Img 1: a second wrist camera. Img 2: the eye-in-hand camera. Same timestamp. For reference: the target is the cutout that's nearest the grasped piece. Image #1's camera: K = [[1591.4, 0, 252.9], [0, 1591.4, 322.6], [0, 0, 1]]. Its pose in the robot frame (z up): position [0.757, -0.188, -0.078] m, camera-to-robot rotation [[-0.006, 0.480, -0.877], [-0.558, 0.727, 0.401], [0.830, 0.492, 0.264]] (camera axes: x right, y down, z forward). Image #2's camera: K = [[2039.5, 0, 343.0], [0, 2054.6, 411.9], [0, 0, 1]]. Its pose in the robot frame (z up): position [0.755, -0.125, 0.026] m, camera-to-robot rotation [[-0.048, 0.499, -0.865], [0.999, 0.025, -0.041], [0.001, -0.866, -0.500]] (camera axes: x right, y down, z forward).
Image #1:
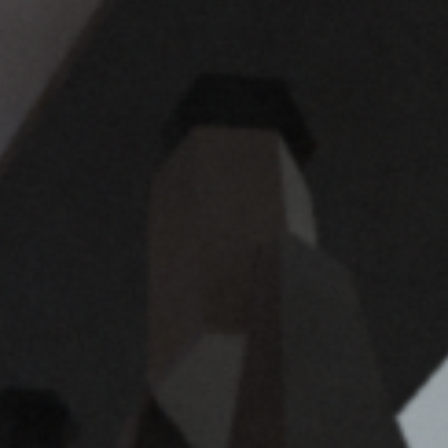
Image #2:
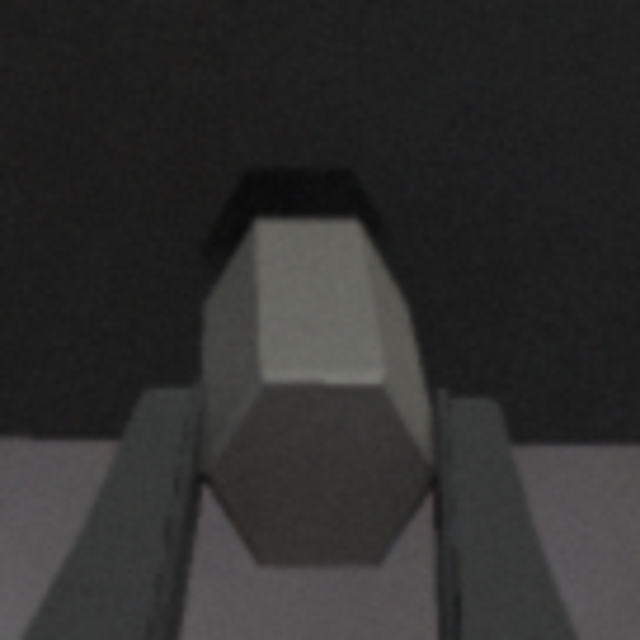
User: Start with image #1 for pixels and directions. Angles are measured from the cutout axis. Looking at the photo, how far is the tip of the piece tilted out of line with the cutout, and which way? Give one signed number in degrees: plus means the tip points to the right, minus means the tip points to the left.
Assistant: -4°
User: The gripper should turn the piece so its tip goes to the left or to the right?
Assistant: So the tip goes to the right.
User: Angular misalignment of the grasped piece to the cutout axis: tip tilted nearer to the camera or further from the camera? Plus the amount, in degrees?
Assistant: 7° nearer
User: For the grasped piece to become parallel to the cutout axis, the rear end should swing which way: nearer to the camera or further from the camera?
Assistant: Nearer
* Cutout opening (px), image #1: (237, 141)
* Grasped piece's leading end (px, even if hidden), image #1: (230, 185)
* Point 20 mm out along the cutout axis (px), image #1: (230, 229)
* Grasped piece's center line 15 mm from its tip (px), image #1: (235, 275)
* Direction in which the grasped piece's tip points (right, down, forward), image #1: [-0.05, -0.61, 0.79]
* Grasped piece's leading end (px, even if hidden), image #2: (305, 302)
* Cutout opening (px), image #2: (300, 251)
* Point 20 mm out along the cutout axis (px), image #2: (289, 371)
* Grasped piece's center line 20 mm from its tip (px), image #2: (314, 402)
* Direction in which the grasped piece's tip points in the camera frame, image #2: [-0.05, -0.39, 0.92]
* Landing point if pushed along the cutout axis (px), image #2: (309, 251)
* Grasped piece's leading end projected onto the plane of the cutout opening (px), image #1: (233, 147)
